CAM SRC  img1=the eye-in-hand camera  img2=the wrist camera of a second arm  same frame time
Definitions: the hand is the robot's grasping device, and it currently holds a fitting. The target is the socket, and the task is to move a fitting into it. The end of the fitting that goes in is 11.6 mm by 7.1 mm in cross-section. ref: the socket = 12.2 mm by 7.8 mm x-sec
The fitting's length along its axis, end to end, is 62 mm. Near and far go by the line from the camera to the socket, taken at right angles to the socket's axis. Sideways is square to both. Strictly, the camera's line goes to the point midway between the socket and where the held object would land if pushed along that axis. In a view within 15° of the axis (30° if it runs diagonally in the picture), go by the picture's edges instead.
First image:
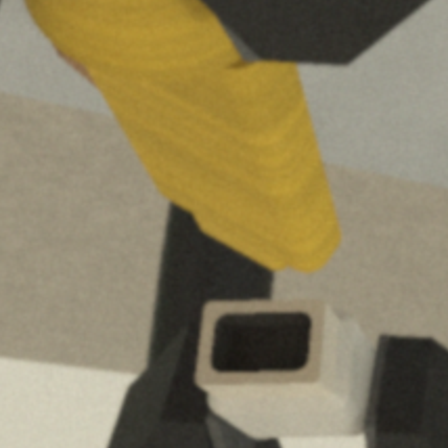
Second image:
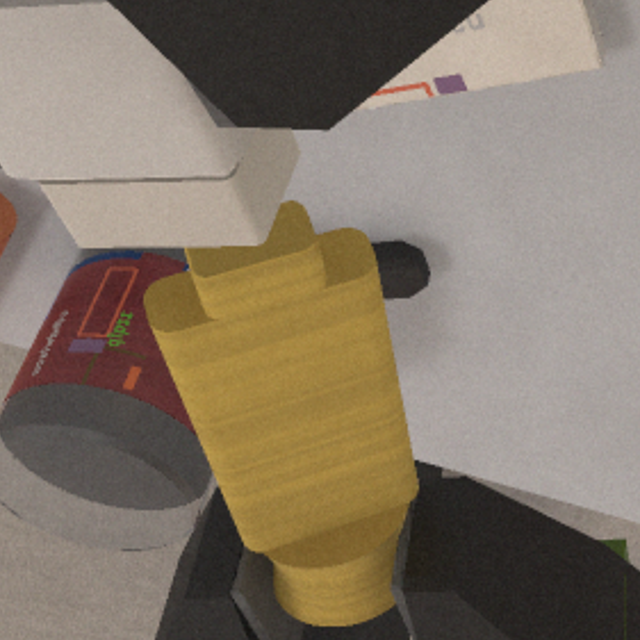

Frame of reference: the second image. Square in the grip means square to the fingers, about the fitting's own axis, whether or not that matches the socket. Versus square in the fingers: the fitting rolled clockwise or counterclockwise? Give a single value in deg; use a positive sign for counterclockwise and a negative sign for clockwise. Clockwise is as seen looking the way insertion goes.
-24
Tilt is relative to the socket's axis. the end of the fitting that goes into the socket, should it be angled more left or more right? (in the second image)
left
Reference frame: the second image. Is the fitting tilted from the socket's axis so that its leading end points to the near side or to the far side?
Near side
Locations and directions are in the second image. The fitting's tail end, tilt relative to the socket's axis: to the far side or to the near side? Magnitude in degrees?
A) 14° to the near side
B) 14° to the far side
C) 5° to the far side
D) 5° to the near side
C
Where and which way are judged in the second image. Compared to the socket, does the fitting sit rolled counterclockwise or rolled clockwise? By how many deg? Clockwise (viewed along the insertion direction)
Clockwise, 29°
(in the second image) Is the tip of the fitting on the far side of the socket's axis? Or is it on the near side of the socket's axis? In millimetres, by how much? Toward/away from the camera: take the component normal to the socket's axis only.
Far side, 9.3 mm
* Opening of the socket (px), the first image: (261, 341)
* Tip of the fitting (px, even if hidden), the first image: (257, 228)
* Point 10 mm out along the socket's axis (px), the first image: (233, 315)
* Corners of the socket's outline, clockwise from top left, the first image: (215, 313), (312, 311), (307, 370), (208, 373)
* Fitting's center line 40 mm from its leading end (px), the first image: (170, 28)
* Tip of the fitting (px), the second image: (249, 237)
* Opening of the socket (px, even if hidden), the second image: (191, 196)
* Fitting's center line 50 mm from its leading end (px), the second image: (334, 519)
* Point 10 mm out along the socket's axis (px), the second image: (236, 284)
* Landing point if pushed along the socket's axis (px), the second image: (192, 120)
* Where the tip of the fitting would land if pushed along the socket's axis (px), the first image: (292, 272)
